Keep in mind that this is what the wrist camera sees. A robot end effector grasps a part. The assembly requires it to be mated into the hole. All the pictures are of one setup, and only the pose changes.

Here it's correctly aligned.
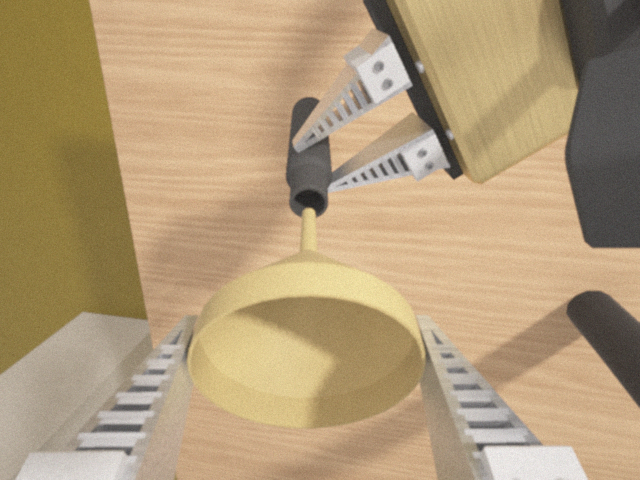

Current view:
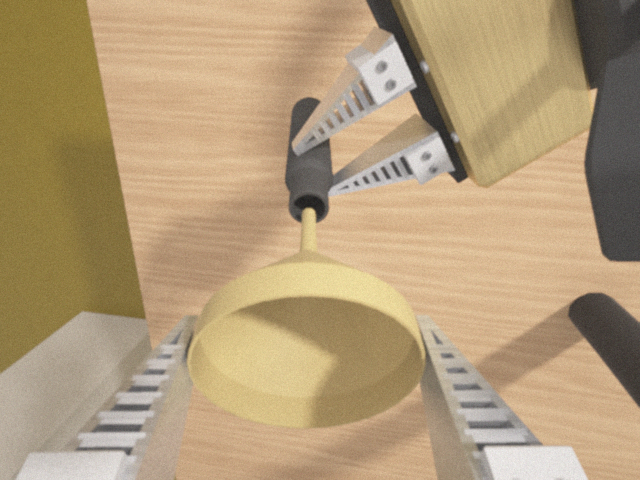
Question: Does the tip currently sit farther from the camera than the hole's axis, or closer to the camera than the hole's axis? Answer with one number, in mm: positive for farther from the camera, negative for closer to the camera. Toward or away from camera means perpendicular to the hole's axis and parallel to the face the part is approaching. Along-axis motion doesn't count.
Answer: 1.6
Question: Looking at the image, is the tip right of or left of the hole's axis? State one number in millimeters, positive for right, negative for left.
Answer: 0.0
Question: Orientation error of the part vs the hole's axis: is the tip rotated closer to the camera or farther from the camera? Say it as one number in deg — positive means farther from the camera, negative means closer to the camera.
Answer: 0

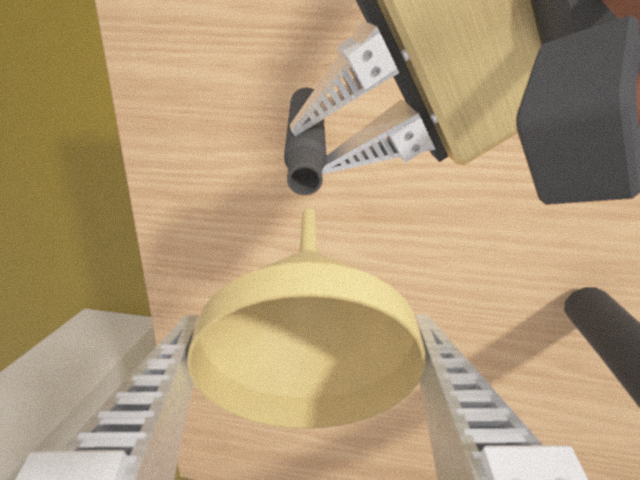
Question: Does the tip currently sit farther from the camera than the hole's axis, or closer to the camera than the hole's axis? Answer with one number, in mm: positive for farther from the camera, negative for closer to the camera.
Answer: -0.6
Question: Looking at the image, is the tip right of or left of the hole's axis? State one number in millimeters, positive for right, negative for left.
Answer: 2.0
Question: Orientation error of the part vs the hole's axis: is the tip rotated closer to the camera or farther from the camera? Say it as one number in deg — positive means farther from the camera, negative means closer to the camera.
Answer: 0

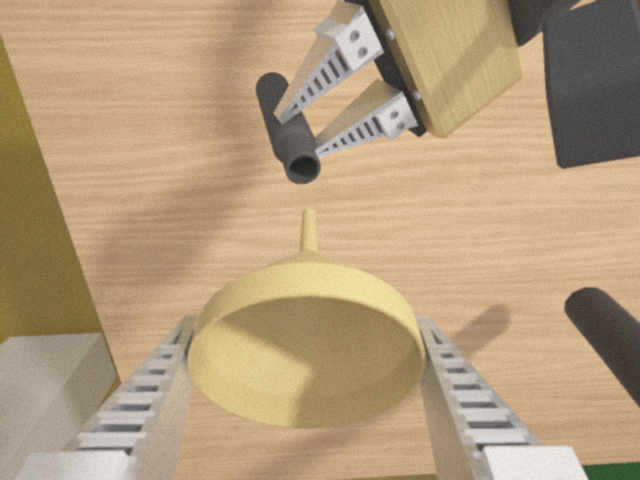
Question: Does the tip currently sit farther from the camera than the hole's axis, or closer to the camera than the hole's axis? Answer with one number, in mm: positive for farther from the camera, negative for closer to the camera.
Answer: 2.9
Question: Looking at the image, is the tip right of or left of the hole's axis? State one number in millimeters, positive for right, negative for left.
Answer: -4.5
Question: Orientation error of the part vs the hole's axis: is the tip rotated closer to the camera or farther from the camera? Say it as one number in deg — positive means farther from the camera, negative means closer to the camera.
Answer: 6

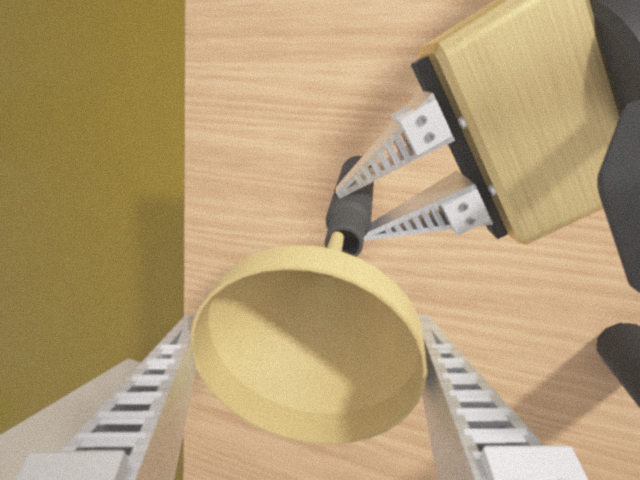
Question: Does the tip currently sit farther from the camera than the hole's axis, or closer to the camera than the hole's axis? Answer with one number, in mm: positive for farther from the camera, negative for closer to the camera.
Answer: -3.3
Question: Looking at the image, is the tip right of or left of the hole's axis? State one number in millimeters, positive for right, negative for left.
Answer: -3.4
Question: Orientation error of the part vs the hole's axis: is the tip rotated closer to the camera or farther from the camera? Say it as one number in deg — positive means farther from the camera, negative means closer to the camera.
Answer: 0

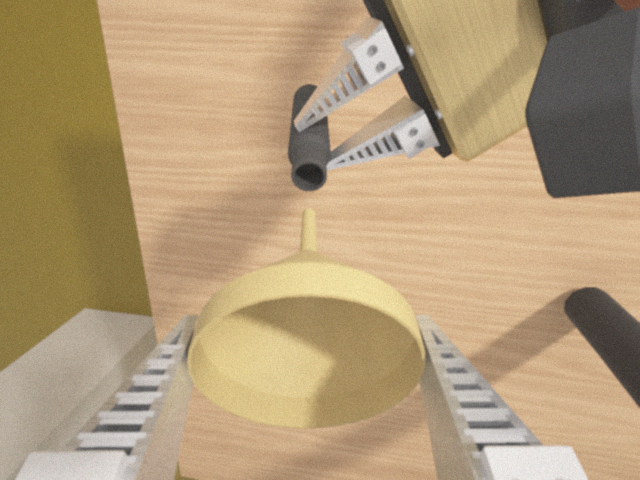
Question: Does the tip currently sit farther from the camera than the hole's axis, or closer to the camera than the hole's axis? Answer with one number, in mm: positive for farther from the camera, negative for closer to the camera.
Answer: 1.3
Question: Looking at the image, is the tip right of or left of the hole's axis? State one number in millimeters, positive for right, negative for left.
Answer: -0.1
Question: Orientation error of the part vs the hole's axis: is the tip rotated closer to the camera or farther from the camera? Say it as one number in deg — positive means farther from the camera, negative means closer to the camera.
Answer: 0

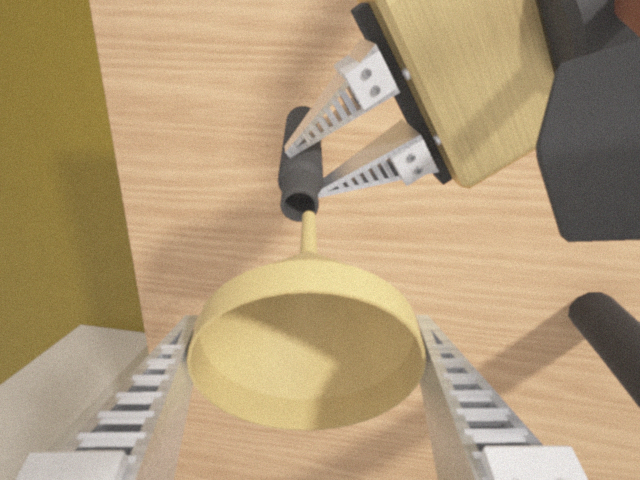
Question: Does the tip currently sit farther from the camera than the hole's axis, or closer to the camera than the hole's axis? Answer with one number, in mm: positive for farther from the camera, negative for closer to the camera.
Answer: -1.4
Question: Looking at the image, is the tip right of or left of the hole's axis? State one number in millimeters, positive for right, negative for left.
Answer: 4.1
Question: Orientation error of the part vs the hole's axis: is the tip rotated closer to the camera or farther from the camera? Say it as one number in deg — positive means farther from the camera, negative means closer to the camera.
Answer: -1

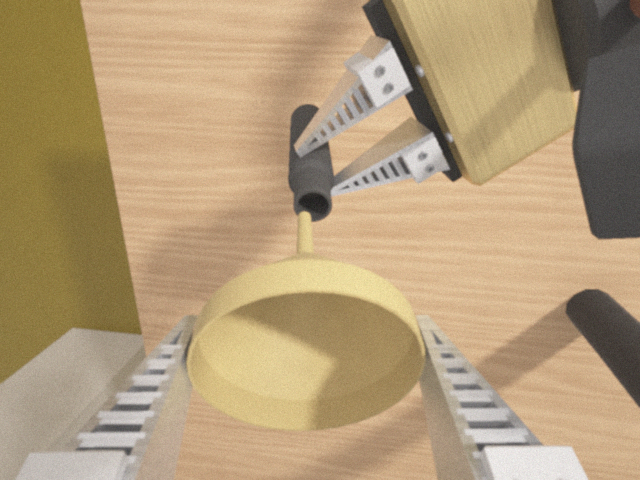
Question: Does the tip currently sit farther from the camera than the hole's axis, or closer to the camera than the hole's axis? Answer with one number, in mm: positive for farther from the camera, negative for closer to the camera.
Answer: 0.1
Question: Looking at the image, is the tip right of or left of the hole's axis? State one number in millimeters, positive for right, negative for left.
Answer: -3.9
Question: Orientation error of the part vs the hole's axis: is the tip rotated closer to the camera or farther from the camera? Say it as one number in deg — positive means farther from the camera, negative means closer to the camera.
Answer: 0
